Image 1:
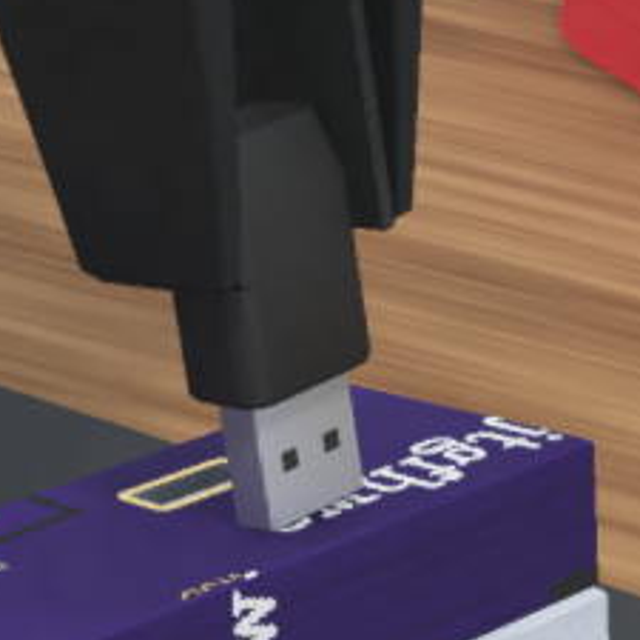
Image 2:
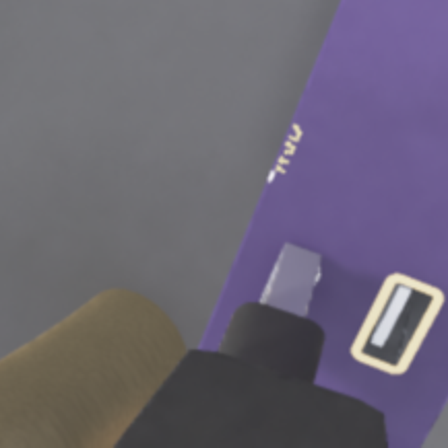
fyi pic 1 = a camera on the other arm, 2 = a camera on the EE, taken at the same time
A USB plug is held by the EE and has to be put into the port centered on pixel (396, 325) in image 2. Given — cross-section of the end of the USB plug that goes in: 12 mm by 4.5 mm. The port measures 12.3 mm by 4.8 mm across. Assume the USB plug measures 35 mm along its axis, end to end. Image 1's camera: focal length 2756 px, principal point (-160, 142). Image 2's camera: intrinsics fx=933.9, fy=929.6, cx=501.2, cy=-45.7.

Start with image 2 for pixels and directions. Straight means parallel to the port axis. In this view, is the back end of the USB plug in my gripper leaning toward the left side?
No
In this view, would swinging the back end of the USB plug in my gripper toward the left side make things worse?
No
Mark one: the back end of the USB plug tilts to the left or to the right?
right
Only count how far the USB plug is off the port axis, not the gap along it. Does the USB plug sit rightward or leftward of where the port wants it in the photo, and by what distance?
Leftward, 13.4 mm
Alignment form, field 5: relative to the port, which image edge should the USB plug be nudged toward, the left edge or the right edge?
Right edge
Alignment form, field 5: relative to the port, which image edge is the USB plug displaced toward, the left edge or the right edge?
Left edge
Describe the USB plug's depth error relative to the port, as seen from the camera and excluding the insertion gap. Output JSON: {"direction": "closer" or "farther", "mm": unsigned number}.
{"direction": "closer", "mm": 1.3}
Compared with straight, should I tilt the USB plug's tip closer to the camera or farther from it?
Closer to the camera.
